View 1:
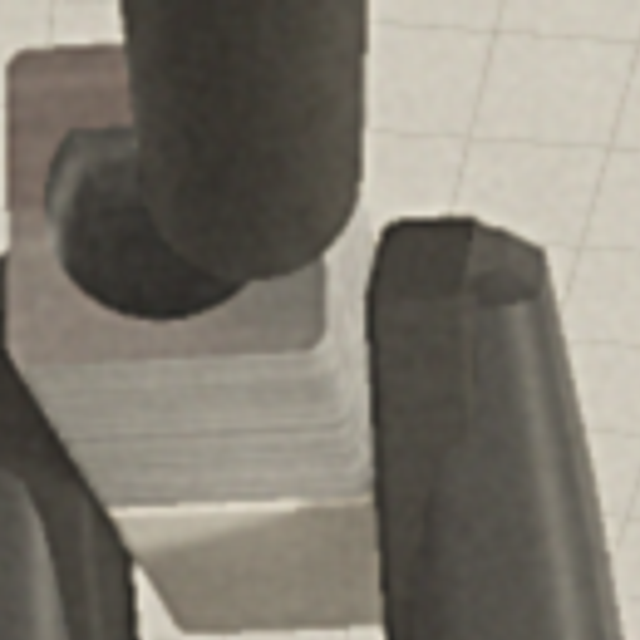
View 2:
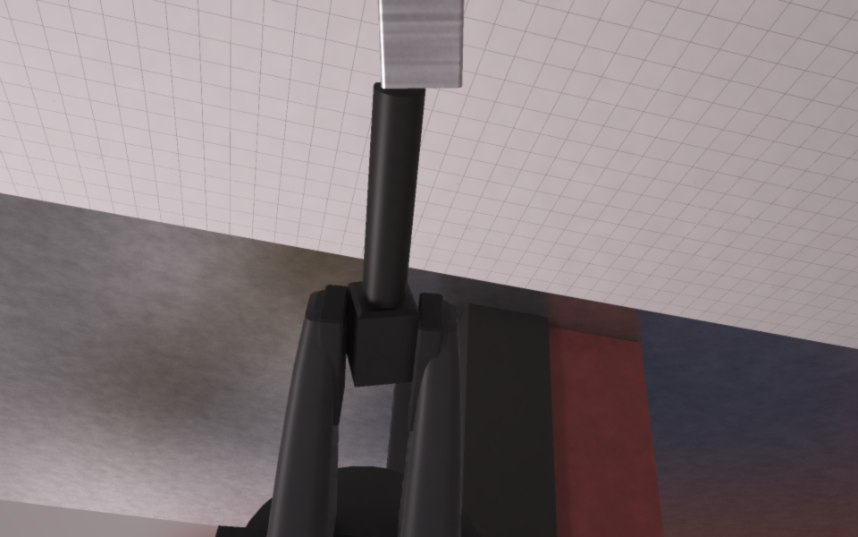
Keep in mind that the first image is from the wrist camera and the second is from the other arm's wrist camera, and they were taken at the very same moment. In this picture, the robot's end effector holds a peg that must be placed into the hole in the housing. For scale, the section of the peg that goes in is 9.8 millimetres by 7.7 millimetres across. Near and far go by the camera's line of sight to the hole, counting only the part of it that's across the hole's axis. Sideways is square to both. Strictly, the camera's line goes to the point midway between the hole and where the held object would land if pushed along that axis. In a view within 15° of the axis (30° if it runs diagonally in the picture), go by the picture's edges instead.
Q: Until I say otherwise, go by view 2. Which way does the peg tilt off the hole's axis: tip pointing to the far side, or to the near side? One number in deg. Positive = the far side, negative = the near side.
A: 0

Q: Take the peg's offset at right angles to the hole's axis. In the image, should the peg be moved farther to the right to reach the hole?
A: Yes

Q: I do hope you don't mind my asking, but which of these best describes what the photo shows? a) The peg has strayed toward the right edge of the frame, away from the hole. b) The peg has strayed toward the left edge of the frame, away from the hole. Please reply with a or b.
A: b

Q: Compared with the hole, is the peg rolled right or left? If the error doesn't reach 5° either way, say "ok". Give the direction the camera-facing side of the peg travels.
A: Right

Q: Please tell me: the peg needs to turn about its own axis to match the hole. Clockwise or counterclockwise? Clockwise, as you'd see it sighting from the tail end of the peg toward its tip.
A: Counterclockwise

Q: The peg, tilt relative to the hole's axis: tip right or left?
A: Right

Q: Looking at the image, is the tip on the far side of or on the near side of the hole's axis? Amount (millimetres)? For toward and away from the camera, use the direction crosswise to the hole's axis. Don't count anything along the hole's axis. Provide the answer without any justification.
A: 0.4 mm to the far side

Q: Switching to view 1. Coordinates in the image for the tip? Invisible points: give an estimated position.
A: [252, 170]

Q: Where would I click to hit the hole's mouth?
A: [164, 198]

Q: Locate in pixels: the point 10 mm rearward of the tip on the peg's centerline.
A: [248, 86]

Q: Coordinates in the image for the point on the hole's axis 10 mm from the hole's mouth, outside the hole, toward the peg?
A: [131, 118]

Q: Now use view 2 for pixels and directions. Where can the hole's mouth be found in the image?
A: [422, 75]

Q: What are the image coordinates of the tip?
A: [399, 87]

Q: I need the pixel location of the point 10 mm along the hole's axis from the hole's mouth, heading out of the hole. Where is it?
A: [422, 127]

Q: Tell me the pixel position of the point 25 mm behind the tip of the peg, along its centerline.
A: [390, 207]

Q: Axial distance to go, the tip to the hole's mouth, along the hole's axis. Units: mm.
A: 2.3 mm

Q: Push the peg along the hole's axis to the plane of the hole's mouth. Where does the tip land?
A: [399, 75]

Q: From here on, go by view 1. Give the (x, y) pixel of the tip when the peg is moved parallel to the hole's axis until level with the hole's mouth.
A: [258, 188]
